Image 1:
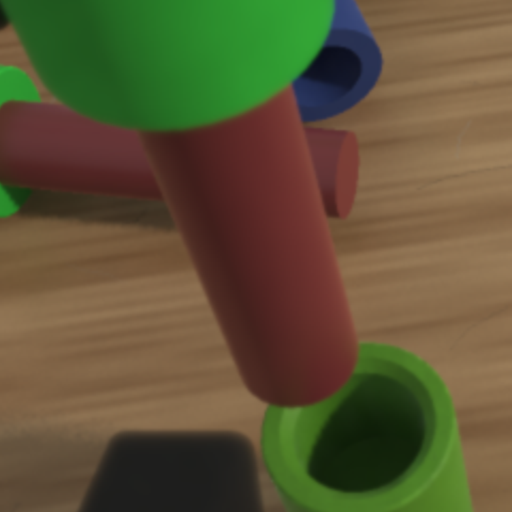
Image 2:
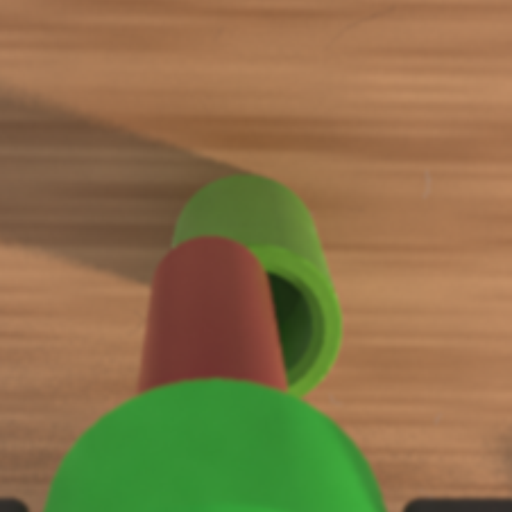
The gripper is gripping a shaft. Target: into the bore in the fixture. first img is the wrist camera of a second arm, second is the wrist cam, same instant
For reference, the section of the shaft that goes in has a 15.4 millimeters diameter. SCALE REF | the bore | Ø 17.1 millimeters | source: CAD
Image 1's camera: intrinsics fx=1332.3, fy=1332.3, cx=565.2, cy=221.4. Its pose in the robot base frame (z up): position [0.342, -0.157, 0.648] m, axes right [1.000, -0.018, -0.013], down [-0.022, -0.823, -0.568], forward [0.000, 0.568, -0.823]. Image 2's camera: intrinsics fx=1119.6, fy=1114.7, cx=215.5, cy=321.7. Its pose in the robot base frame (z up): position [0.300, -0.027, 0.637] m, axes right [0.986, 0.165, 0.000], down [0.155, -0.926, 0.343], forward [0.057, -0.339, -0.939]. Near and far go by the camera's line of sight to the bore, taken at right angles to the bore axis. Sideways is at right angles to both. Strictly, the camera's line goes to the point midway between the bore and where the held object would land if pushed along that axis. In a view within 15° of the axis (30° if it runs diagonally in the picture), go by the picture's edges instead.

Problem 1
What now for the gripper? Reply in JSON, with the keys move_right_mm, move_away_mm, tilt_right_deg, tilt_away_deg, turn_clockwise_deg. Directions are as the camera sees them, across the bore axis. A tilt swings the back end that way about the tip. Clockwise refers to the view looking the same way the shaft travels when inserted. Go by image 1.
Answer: {"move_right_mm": 4.1, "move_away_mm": -9.0, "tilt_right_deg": -1, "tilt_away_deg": 0, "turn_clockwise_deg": 0}
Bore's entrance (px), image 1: (357, 425)
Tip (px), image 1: (298, 353)
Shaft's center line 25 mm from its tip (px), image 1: (261, 244)
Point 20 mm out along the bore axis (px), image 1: (333, 350)
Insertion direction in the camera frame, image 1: [0.01, 0.57, 0.82]
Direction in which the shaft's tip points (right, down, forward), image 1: [0.00, 0.57, 0.82]
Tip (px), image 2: (210, 292)
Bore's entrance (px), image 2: (252, 330)
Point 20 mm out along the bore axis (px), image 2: (257, 388)
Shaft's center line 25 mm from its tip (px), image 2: (211, 363)
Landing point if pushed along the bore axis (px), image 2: (210, 276)
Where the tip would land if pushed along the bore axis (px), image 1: (307, 379)
